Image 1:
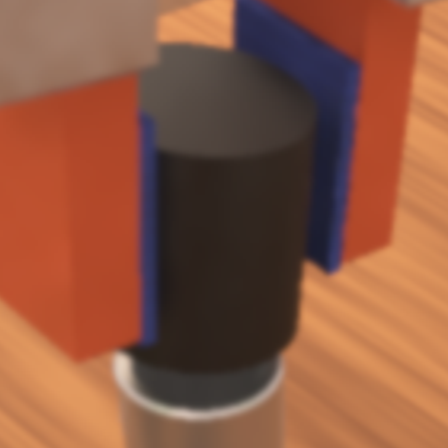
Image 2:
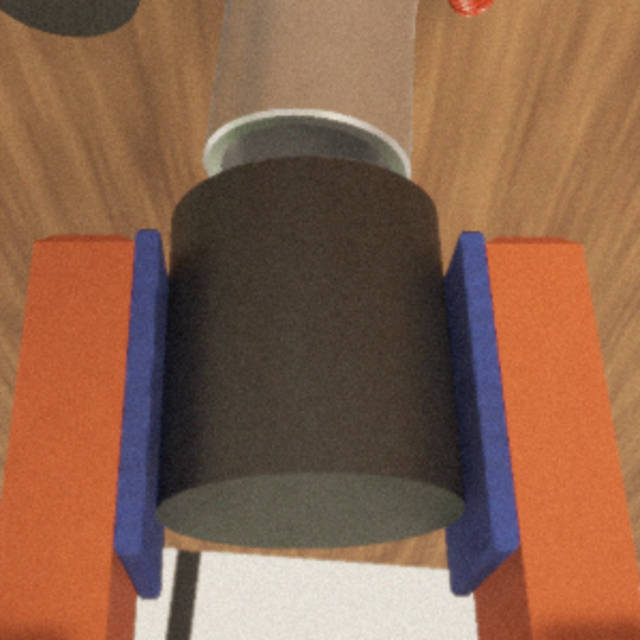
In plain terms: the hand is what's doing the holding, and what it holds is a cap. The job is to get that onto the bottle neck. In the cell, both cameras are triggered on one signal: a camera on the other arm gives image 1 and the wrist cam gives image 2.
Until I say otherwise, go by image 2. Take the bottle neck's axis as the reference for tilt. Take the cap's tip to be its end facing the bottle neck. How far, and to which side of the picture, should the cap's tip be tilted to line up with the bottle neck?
5° to the right
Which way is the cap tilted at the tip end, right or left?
Left
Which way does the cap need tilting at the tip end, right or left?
Right
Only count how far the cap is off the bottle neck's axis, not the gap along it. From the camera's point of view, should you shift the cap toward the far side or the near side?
The far side
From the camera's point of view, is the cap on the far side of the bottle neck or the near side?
The near side
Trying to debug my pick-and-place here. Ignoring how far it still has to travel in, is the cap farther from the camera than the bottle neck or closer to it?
Closer
